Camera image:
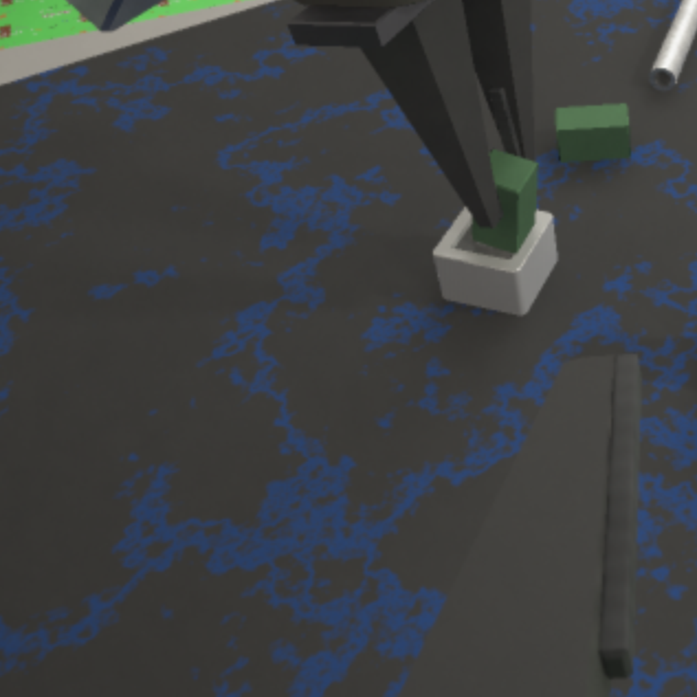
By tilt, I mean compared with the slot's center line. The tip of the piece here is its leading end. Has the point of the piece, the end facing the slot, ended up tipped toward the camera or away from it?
Away from it
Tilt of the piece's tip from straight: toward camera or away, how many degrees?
Away, 6.7°
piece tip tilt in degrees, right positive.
-7.0
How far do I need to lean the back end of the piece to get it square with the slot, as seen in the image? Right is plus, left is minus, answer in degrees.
-7.0°
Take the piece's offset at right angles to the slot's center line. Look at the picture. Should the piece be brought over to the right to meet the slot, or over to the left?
left
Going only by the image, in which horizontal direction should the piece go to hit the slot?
Leftward
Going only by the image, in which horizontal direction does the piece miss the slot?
Rightward
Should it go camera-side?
No.
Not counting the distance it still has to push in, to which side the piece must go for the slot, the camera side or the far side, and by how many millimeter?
To the far side, 2.6 mm.
